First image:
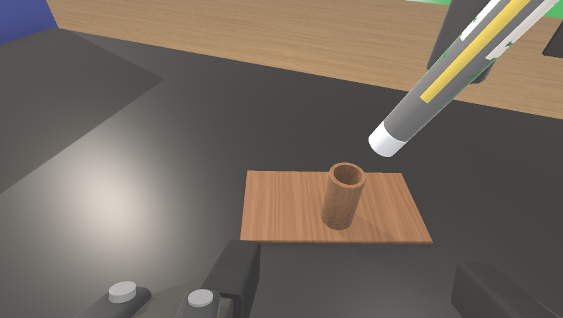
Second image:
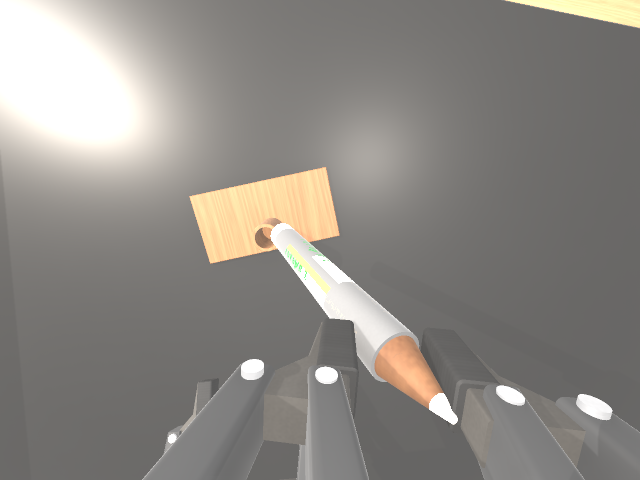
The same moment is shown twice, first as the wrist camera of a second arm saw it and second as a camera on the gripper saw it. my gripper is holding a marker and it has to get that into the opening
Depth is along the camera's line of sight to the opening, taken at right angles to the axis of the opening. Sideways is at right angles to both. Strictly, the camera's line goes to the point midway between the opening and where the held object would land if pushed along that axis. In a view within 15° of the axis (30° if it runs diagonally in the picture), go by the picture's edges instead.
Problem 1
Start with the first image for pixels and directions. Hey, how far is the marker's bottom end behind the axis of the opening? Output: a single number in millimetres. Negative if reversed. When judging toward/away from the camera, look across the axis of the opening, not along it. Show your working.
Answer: The first image: leading end at (380, 146), opening at (347, 174)
The second image: leading end at (282, 234), opening at (265, 237)
Let g be the gap along the axis, d the offset away from the first image's camera, and s the offset to the right in the first image
s ≈ 13.0 mm
In the first image it looks 20.2 mm out along the axis: 0.73 g + 0.68 d - 0.03 s = 20.2
In the second image it looks -8.7 mm out along the axis: 0.24 g - 0.86 d - 0.45 s = -8.7
Solving: g = 19.9 mm, d = 8.9 mm
Final answer: 8.9
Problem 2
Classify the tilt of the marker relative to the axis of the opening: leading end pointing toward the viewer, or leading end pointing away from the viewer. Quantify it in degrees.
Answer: away, 3 degrees
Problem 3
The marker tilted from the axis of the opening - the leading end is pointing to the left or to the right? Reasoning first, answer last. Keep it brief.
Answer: Leading end at (380, 146)
50 mm back along its center line: (448, 76)
If it were straight, that would be at (409, 59)
The difference has a component of 42.4 px to the right
At about 2.44 px/mm, that's 42.4 / 2.44 = 17.4 mm
Its tail end leans asin(17.4 / 50) = 20° that way, so its leading end points to the left
Final answer: left
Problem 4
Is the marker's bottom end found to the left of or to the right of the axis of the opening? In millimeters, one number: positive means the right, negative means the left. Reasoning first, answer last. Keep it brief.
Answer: Leading end at (380, 146), opening at (347, 174)
Gap along the axis ≈ 19.9 mm
Pushed straight in, it lands at (372, 171)
Its miss has a component of 22.3 px to the right
Scale that way ≈ 1.71 px/mm
Offset = 22.3 / 1.71 = 13.0 mm
Final answer: 13.0
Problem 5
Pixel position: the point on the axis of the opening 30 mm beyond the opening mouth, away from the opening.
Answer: (358, 134)
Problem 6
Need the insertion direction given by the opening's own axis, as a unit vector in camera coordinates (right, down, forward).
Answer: [-0.04, 0.74, 0.67]
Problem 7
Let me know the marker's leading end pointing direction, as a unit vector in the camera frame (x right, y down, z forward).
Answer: [-0.34, 0.57, 0.75]
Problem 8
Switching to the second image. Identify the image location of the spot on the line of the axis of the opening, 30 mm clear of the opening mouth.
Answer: (259, 246)
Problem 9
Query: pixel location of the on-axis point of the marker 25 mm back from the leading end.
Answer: (292, 245)
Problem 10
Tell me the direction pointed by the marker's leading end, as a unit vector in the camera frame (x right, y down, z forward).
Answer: [-0.38, -0.29, 0.88]
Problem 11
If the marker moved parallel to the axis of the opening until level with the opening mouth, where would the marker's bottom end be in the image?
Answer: (284, 230)
